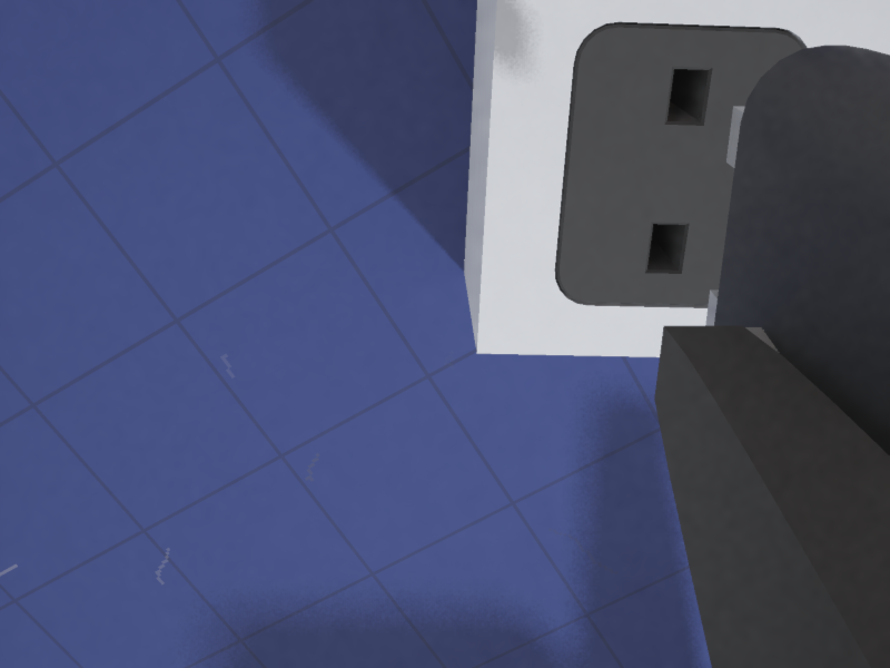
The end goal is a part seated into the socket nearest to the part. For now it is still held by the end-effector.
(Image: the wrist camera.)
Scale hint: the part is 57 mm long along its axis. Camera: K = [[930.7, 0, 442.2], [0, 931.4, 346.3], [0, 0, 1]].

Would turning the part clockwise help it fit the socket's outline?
Yes.
